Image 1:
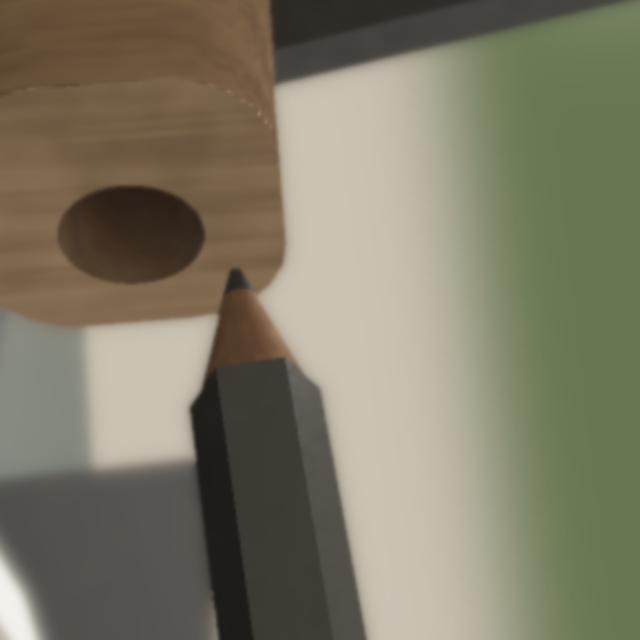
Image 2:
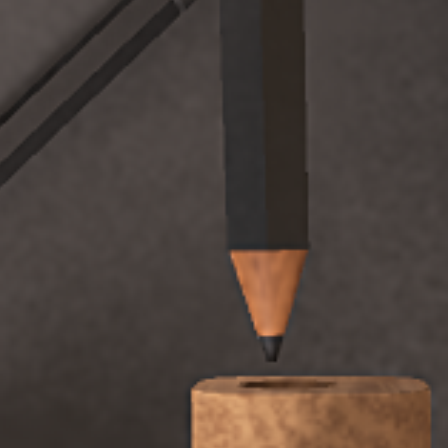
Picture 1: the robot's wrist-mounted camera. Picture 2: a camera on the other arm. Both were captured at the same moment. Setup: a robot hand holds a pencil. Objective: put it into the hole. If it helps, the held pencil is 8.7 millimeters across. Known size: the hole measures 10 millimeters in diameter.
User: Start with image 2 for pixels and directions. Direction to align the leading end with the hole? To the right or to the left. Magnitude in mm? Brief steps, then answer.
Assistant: Leading end at [271, 361], hole at [287, 384]
Gap along the axis ≈ 2.8 mm
Pushed straight in, it lands at [271, 390]
Its miss has a component of 15.7 px to the left
Scale that way ≈ 10.15 px/mm
Offset = 15.7 / 10.15 = 1.5 mm
Answer: right, 1.5 mm
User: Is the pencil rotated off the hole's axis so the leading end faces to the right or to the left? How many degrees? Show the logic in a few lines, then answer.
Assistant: Leading end at [271, 361]
30 mm back along its center line: [263, 33]
If it were straight, that would be at [269, 38]
The difference has a component of 6.1 px to the left
At about 10.85 px/mm, that's 6.1 / 10.85 = 0.6 mm
Its back end leans asin(0.6 / 30) = 1° that way, so its leading end points to the right
Answer: right, 1 degree
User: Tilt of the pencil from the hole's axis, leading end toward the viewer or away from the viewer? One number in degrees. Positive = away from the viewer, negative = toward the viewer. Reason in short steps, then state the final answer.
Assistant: If it were straight, the pencil would be seen about 86° from end-on
It's seen about 82° from end-on
Its back end leans 86 - 82 = 4° toward the viewer, so its leading end points away from the viewer
Answer: 4
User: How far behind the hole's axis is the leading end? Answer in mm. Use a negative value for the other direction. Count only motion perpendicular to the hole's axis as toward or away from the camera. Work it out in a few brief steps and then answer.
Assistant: Image 2: leading end at [271, 361], hole at [287, 384]
Image 1: leading end at [235, 271], hole at [131, 236]
Let g be the gap along the axis, d the offset away from image 2's camera, and s the offset to the right in image 2
s ≈ -1.6 mm
In image 2 it looks 2.2 mm out along the axis: 1.0 g + 0.08 d = 2.2
In image 1 it looks 7.0 mm across the axis (right is positive): -0.99 d - 0.15 s = 7.0
Solving: g = 2.7 mm, d = -6.8 mm
Answer: -6.8
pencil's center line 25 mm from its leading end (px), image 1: [284, 592]
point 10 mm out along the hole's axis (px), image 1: [131, 351]
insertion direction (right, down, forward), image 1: [-0.08, -0.77, 0.63]
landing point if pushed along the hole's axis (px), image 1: [233, 241]
